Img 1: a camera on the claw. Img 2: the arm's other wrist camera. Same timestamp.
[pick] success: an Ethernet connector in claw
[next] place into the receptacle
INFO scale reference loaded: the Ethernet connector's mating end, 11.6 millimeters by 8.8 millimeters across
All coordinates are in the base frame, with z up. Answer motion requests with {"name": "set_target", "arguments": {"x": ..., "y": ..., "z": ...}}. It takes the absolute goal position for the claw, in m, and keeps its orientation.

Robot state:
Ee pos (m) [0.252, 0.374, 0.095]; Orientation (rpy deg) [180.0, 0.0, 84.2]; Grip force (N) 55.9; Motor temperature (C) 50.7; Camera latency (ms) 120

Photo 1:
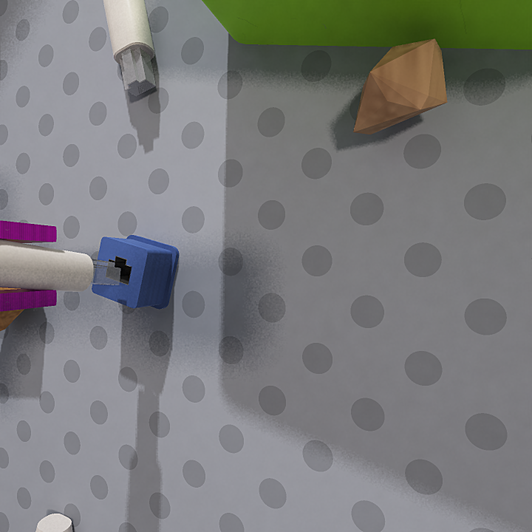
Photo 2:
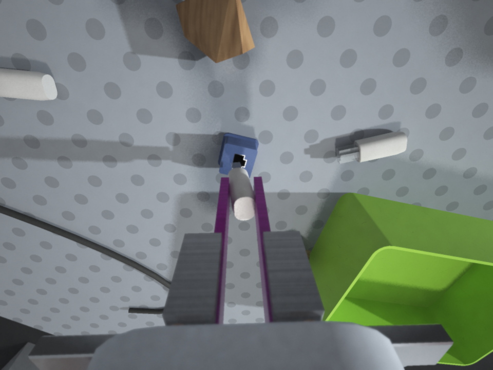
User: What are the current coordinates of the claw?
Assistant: [0.252, 0.374, 0.095]
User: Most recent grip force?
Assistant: 55.9 N
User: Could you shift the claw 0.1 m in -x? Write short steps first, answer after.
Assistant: Now at [0.252, 0.374, 0.095]
Move by [-0.100, 0.000, 0.000]
x: 0.252 - 0.100 = 0.152
y: 0.374 + 0.000 = 0.374
z: 0.095 + 0.000 = 0.095
So: {"name": "set_target", "arguments": {"x": 0.152, "y": 0.374, "z": 0.095}}
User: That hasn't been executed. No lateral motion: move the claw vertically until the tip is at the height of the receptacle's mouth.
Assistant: {"name": "set_target", "arguments": {"x": 0.252, "y": 0.374, "z": 0.088}}
